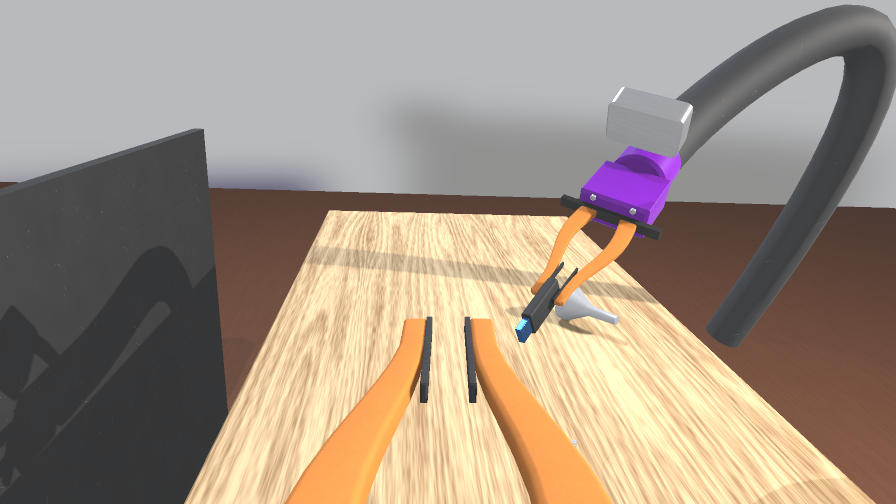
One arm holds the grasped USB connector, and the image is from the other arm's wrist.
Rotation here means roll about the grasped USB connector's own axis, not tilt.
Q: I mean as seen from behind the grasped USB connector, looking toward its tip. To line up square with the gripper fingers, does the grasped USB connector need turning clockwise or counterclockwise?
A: Counterclockwise
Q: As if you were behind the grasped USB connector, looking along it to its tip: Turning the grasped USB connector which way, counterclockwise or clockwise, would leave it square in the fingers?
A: Counterclockwise
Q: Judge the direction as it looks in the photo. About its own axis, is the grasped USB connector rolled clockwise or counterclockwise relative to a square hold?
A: Counterclockwise
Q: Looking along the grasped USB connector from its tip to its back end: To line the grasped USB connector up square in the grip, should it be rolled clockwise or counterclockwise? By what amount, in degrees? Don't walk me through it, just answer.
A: 18° clockwise
